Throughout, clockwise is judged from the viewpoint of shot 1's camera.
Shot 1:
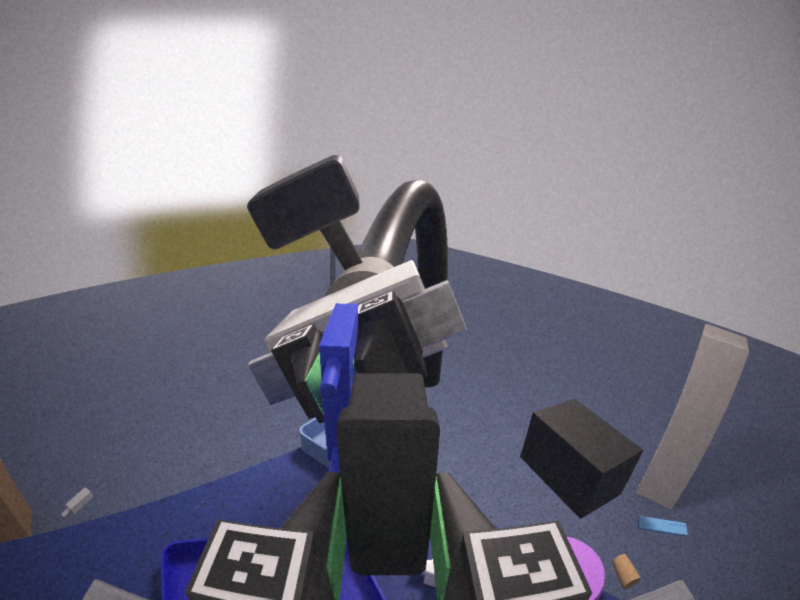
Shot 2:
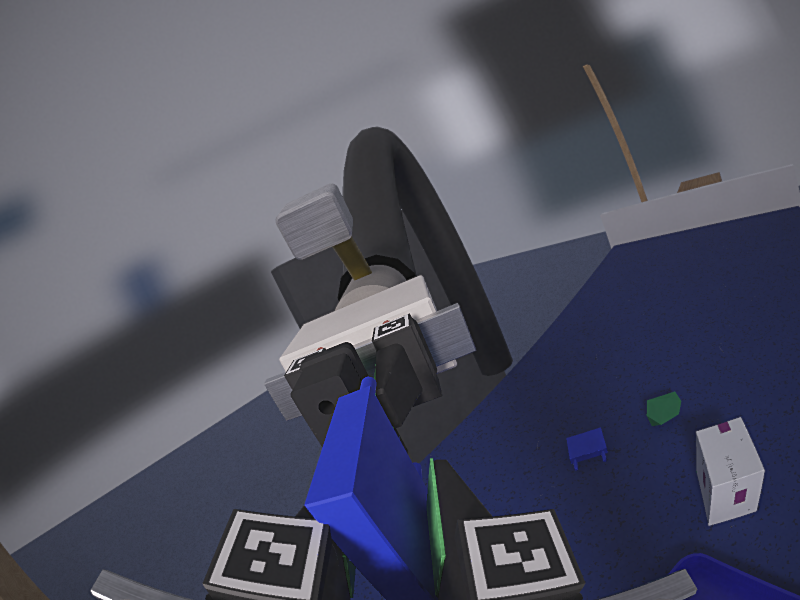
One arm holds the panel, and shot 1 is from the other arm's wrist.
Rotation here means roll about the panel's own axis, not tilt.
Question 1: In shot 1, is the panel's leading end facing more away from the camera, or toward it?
toward
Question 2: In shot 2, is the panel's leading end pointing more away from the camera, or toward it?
away
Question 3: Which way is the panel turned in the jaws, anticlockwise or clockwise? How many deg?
clockwise, 25°
